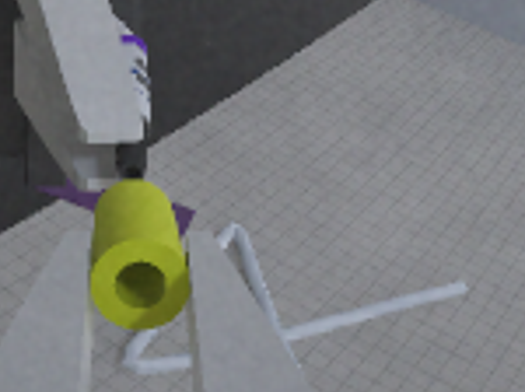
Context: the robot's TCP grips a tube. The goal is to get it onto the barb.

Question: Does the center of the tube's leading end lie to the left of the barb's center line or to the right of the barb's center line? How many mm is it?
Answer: right, 0.1 mm

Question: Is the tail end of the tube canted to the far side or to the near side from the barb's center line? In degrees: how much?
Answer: near side, 13°

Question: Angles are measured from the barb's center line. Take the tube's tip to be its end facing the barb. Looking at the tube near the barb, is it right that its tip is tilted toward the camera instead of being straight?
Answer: No

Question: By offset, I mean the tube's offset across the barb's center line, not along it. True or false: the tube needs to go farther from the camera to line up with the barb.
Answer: True

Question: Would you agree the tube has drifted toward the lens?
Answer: Yes

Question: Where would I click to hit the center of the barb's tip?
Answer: (132, 173)

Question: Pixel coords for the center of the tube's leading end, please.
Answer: (133, 216)

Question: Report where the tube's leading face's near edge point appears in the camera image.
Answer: (132, 179)

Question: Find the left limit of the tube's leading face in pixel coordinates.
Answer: (94, 216)

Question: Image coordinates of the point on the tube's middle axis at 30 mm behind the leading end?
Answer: (139, 271)

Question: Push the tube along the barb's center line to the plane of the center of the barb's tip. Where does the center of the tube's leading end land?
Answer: (132, 152)

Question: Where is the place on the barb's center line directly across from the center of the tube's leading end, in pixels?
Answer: (133, 238)

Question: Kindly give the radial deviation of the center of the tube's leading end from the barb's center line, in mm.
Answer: 3.9 mm
